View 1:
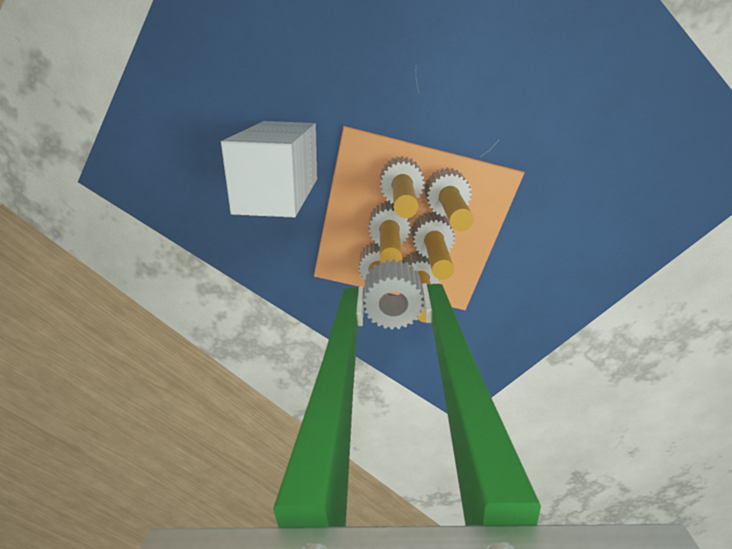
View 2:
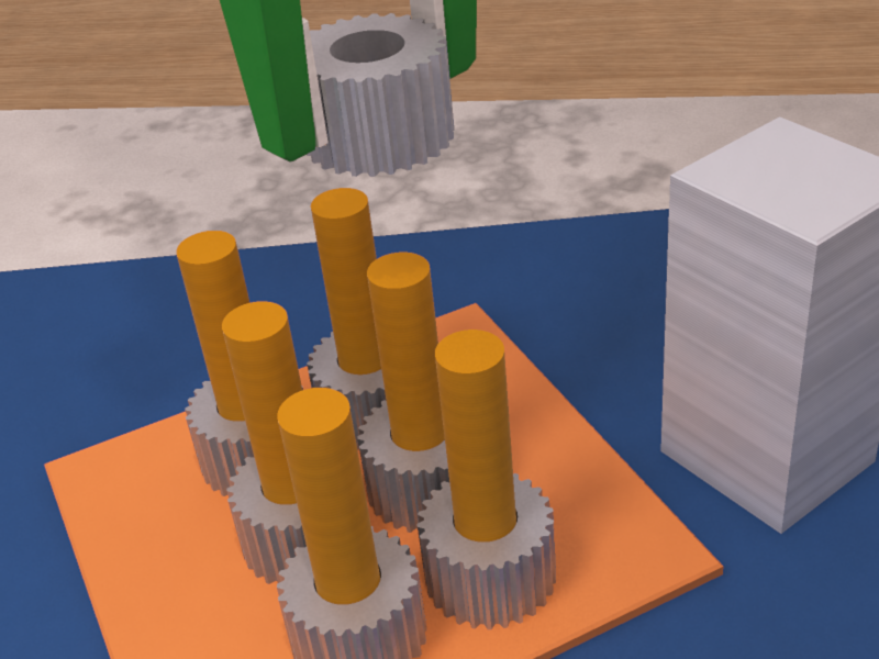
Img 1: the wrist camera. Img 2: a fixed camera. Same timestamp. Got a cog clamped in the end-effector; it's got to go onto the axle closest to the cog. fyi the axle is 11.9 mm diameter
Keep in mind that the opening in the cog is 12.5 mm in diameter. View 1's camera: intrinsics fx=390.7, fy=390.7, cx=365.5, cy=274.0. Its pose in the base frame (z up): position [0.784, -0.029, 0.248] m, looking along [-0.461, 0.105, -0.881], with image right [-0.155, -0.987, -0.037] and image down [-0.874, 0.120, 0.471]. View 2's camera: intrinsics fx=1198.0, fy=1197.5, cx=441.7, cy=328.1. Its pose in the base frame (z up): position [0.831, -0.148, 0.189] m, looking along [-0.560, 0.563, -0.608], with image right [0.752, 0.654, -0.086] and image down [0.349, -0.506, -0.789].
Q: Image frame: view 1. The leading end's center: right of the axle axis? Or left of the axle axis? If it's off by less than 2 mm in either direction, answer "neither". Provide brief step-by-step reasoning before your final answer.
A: Leading end at [392, 284], axle at [390, 258]
Gap along the axis ≈ 28.1 mm
Pushed straight on, it lands at [391, 258]
Its miss has a component of 0.4 px right
Scale that way ≈ 1.9 px/mm
Offset = 0.4 / 1.9 = 0.2 mm
So: neither
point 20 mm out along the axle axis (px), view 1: [391, 276]
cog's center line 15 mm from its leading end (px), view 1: [393, 301]
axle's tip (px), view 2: [398, 269]
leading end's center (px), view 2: [379, 137]
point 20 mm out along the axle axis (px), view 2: [386, 177]
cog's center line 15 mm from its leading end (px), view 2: [368, 57]
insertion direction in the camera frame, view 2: [0.09, 0.79, 0.61]
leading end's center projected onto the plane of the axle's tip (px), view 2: [397, 270]
